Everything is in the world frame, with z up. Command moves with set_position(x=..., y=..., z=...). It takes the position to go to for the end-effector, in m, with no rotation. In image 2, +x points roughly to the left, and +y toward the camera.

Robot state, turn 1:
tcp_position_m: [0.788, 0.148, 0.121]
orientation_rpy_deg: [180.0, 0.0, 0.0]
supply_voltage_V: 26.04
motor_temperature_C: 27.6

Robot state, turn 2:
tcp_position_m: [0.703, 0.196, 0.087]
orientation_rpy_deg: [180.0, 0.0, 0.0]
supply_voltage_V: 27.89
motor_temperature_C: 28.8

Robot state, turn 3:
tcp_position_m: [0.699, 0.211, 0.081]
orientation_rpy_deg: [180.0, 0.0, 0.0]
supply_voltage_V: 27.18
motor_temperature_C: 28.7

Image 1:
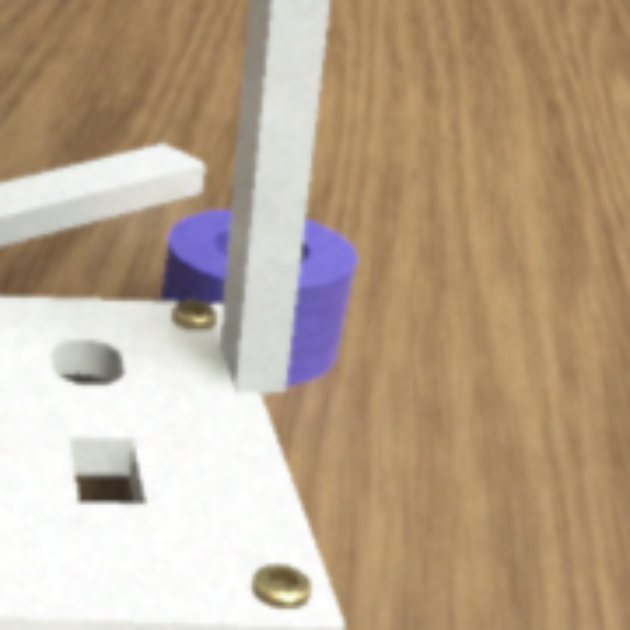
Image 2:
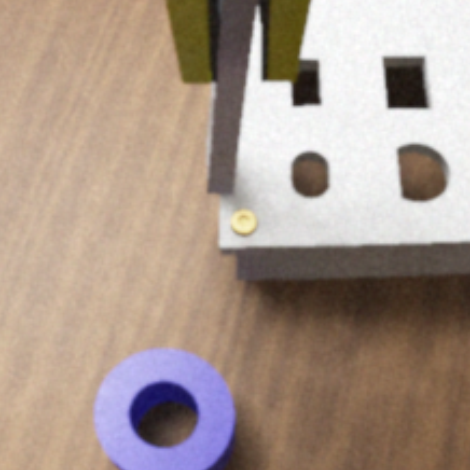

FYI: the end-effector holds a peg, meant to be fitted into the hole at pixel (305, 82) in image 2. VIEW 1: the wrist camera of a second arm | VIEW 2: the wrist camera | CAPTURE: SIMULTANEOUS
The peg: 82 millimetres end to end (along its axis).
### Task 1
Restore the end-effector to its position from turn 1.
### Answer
set_position(x=0.788, y=0.148, z=0.121)

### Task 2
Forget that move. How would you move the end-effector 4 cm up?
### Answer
set_position(x=0.699, y=0.211, z=0.121)

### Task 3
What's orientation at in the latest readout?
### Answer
[180.0, 0.0, 0.0]
